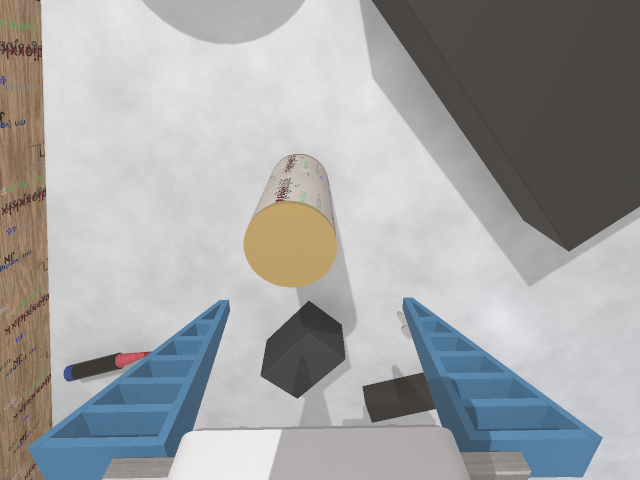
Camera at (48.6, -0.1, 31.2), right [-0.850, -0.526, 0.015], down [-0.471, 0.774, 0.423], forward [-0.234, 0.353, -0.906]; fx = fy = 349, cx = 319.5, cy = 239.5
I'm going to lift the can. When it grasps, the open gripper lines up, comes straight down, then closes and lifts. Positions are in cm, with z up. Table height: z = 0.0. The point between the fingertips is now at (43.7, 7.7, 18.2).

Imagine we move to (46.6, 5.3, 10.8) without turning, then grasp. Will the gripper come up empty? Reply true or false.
true

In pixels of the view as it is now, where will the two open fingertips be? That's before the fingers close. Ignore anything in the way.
(229, 182) and (360, 181)
